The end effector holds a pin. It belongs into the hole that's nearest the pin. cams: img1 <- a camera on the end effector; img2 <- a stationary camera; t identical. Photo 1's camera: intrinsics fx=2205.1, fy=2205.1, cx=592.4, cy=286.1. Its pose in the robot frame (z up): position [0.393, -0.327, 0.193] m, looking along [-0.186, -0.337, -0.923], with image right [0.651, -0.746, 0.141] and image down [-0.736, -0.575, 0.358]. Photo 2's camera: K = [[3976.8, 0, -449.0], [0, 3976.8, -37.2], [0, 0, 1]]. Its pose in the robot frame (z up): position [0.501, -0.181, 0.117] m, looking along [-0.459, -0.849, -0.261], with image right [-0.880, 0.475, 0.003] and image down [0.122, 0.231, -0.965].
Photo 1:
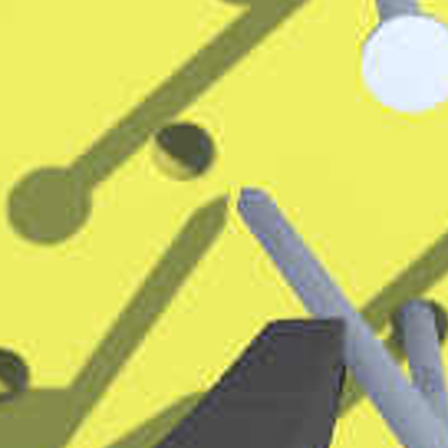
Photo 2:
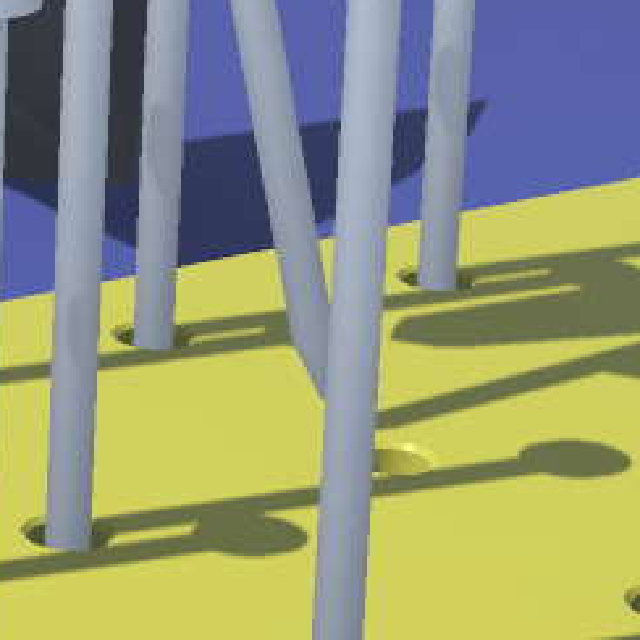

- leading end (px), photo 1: (243, 189)
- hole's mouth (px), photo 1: (181, 153)
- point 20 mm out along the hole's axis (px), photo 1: (172, 240)
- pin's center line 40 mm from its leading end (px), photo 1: (382, 380)
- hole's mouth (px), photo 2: (392, 457)
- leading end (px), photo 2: (324, 399)
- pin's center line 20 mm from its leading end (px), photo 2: (269, 89)
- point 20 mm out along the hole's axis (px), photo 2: (411, 144)
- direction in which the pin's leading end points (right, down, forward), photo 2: [0.20, 0.96, 0.18]
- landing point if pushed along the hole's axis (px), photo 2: (322, 433)
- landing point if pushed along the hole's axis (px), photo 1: (243, 180)
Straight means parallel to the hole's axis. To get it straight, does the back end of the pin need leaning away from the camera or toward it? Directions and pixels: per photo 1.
Away from the camera
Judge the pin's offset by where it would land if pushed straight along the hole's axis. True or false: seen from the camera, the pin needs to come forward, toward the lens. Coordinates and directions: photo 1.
True
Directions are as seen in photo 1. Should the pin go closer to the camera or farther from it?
Closer
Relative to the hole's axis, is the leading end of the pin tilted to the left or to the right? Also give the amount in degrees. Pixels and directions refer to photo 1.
left, 13 degrees
